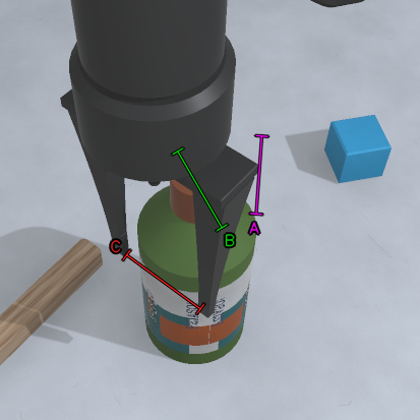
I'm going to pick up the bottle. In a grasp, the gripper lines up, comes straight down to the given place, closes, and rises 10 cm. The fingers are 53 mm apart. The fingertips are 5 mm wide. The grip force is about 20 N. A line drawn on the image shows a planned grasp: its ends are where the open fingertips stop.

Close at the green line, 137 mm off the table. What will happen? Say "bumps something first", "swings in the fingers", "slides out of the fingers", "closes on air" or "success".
success
